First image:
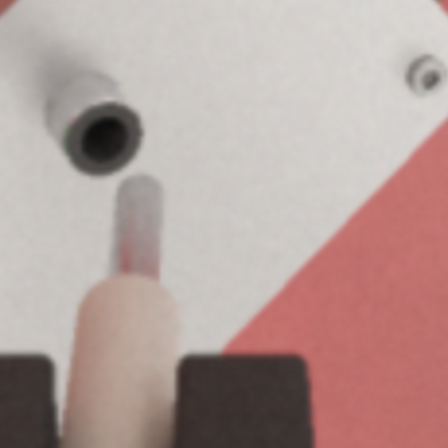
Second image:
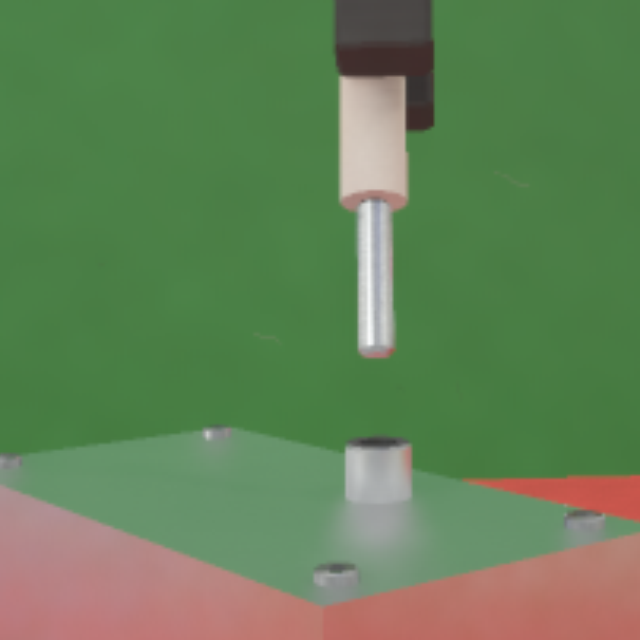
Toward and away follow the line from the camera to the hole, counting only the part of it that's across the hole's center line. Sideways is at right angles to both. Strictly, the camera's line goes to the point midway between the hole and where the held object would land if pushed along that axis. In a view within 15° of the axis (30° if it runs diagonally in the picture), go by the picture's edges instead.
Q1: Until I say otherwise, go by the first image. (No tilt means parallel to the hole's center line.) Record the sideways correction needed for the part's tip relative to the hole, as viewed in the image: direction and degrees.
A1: Left, 19°
